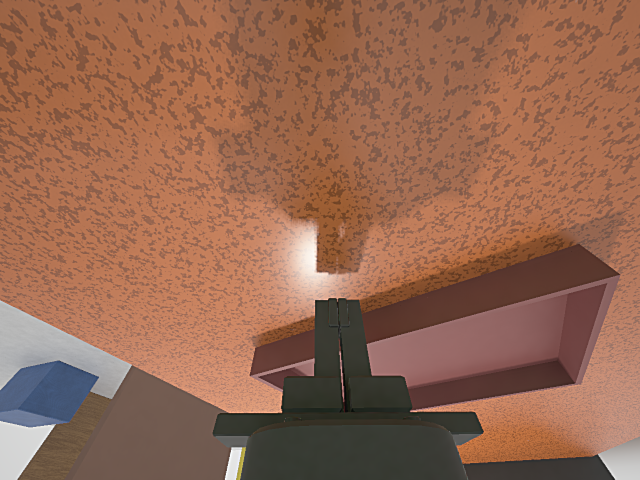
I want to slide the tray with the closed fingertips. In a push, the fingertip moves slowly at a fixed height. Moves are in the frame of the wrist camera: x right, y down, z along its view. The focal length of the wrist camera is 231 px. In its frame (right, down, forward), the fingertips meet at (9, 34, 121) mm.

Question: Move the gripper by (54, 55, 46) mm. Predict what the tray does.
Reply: It slides along with almost no turn.

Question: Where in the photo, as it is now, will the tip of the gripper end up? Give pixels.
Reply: (406, 363)

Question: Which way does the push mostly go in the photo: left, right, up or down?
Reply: right
